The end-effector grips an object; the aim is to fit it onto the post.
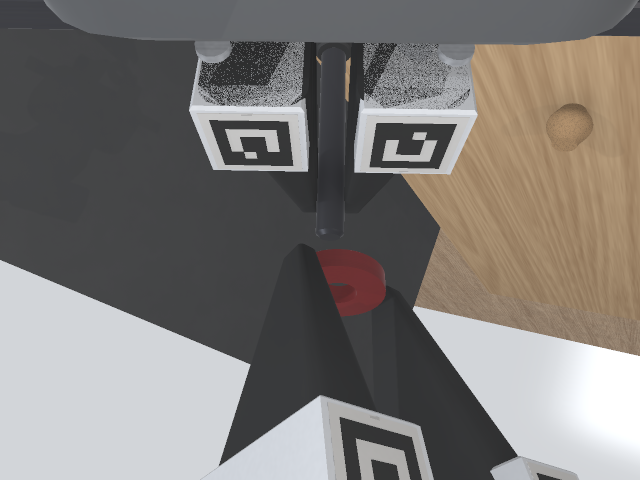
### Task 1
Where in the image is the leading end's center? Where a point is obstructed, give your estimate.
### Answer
[338, 275]
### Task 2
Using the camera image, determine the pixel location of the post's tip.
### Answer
[329, 237]
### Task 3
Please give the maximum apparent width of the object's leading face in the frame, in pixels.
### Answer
92
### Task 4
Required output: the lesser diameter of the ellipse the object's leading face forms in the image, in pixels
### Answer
51
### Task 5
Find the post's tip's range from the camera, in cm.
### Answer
11.9 cm
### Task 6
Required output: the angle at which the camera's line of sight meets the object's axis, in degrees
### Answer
56
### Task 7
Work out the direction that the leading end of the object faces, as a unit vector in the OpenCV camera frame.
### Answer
[0.04, -0.78, 0.62]
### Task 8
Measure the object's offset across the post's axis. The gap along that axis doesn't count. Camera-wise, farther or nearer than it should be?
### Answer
Nearer
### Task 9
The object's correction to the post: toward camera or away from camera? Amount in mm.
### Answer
Away from camera, 3 mm.
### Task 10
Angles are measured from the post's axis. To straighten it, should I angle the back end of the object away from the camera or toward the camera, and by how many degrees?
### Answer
Away from the camera, 18 degrees
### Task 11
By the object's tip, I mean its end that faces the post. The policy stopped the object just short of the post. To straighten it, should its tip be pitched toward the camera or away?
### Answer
Its tip should be pitched toward the camera.
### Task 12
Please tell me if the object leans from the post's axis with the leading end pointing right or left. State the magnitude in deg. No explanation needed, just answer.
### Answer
0°
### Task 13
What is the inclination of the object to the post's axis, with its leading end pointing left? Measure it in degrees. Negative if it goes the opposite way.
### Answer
0
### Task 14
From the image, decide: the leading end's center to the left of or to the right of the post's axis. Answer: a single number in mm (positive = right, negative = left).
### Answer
2
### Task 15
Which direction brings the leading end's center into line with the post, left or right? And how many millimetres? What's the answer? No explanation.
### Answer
2 mm left
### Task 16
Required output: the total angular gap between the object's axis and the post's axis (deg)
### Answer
18
